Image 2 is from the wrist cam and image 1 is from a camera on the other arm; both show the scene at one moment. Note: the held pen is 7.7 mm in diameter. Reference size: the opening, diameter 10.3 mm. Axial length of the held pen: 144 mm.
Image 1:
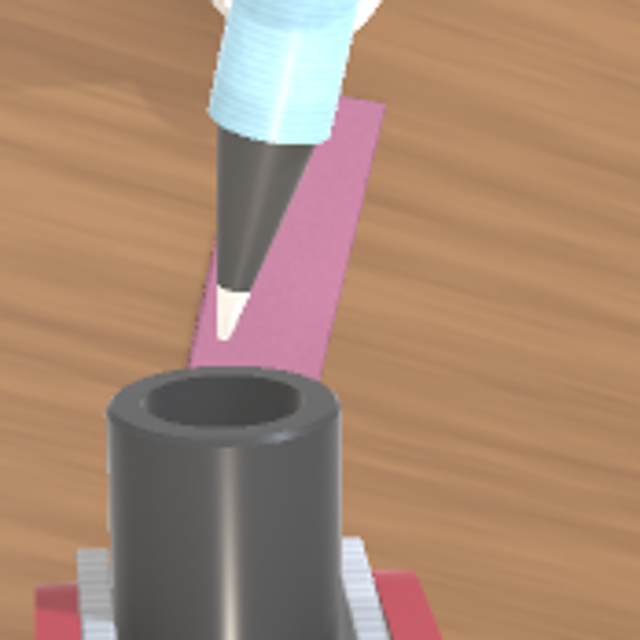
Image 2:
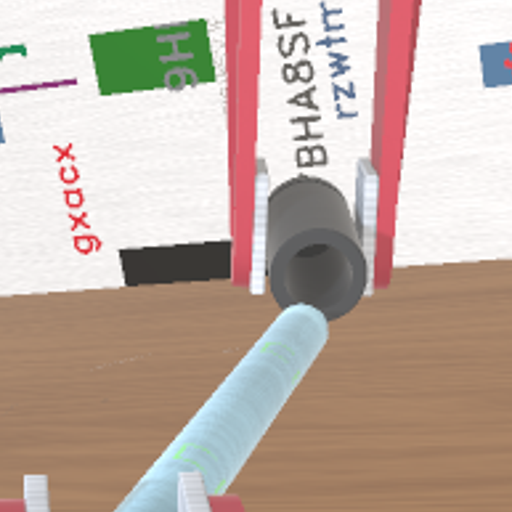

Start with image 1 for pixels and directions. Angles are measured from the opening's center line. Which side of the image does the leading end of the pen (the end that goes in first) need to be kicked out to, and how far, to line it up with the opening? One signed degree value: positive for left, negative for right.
-12.1°
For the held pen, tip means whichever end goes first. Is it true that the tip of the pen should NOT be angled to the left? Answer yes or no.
yes
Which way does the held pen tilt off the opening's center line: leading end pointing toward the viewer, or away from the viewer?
away
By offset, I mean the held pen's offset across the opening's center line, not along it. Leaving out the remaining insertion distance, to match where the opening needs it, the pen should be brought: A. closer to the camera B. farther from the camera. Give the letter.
A
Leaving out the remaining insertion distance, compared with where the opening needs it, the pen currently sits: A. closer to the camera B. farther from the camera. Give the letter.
B
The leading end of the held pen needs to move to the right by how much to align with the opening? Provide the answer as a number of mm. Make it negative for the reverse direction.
0.0
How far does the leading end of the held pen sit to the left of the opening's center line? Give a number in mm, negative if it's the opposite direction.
0.0
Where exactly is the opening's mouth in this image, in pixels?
[223, 400]
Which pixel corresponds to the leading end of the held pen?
[222, 337]
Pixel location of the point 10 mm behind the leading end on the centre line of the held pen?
[253, 192]
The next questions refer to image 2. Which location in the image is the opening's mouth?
[318, 276]
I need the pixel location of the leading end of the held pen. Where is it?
[315, 312]
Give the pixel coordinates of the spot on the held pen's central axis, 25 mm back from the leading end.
[291, 344]
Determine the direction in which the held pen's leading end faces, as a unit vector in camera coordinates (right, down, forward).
[0.28, -0.28, 0.92]
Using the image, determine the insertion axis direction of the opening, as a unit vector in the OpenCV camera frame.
[0.07, -0.39, 0.92]
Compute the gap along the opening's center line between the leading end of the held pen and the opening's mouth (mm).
2.6
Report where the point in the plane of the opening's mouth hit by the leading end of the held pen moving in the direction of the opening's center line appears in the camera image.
[314, 307]
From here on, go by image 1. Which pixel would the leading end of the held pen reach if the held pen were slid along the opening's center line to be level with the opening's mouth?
[223, 376]
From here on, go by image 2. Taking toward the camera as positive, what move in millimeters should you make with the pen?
4.6 mm
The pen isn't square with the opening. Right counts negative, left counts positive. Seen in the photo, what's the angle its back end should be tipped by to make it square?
-9.7°
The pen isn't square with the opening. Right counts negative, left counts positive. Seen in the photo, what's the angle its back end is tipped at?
9.7°
